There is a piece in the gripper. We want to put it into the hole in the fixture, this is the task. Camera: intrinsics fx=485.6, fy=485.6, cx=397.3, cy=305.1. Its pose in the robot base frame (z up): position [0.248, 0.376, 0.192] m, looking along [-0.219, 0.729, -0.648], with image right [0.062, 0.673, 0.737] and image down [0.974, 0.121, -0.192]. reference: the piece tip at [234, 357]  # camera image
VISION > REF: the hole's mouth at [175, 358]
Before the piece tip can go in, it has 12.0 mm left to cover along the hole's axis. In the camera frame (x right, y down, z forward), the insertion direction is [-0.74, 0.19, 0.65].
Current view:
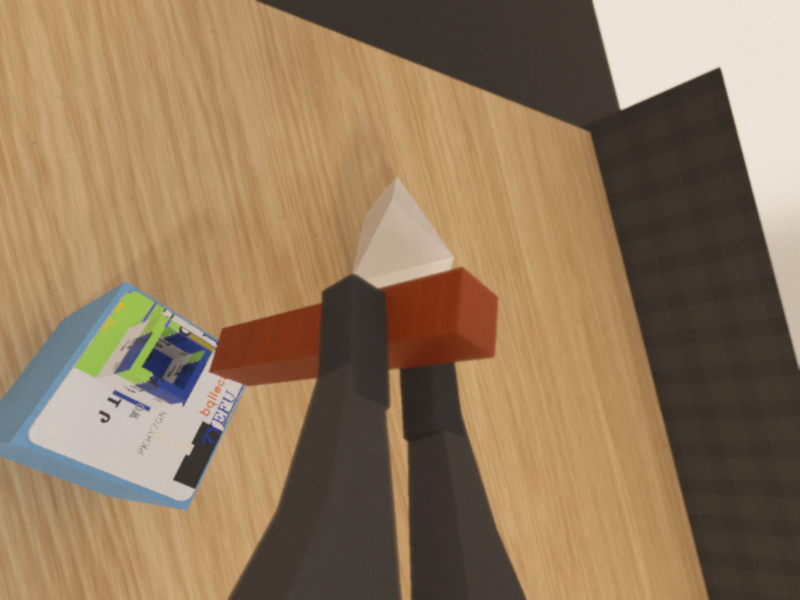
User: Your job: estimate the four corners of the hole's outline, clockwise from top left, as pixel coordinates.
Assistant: [166, 326], [205, 350], [183, 389], [141, 366]
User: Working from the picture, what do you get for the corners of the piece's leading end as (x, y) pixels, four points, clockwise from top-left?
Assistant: [222, 331], [256, 345], [245, 384], [209, 371]
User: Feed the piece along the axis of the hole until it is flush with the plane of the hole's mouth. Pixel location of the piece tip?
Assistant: [209, 363]
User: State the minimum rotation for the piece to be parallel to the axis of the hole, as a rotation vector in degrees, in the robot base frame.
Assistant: [3, -1, 0]
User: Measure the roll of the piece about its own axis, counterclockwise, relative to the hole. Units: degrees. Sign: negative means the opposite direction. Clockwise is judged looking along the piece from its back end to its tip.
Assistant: 11
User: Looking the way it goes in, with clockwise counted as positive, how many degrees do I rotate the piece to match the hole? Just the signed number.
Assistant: +11
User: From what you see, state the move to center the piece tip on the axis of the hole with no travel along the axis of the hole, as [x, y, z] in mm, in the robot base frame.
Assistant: [-1.1, -8.5, 0.0]
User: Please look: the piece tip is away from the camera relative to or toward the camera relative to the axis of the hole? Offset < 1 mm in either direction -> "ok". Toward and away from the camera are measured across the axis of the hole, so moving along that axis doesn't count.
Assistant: away
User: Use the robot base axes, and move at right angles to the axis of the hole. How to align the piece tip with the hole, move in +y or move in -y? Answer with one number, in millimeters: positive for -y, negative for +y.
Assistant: 8
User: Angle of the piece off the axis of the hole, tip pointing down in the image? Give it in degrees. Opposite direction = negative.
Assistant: -2
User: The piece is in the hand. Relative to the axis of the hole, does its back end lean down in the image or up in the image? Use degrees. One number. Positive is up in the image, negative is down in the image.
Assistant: -2
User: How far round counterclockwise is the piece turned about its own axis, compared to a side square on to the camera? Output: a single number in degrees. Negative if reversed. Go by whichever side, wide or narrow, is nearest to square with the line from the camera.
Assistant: -29
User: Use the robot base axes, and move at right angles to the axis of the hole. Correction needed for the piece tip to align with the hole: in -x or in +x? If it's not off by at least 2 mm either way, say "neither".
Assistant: neither
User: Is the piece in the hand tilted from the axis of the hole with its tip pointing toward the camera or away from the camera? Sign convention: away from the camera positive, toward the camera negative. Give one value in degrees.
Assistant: -3
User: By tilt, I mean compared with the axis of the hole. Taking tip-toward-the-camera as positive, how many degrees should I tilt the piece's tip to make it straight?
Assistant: -3 degrees
